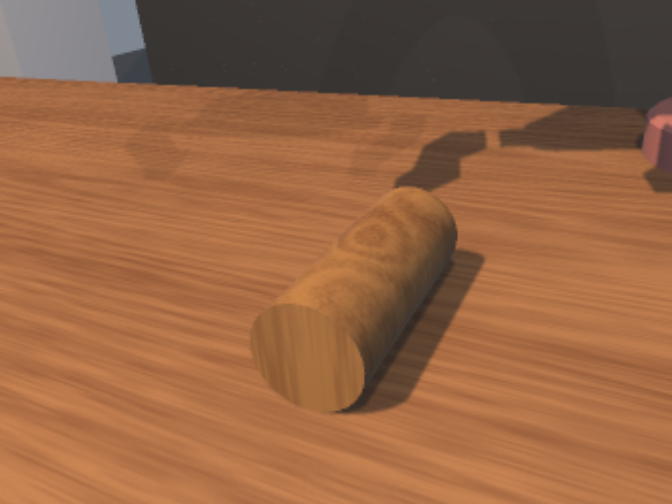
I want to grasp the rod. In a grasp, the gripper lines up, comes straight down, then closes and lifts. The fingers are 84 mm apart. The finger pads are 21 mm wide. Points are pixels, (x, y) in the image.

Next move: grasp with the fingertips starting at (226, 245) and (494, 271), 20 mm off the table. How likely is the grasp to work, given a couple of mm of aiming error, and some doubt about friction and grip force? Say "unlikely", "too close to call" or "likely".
too close to call
